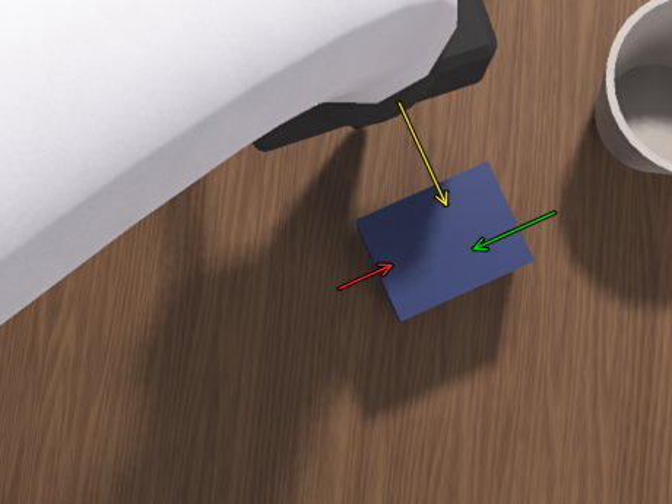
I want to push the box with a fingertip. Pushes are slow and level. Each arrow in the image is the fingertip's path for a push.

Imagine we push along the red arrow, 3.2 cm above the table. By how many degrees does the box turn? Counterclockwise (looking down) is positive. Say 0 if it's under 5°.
0
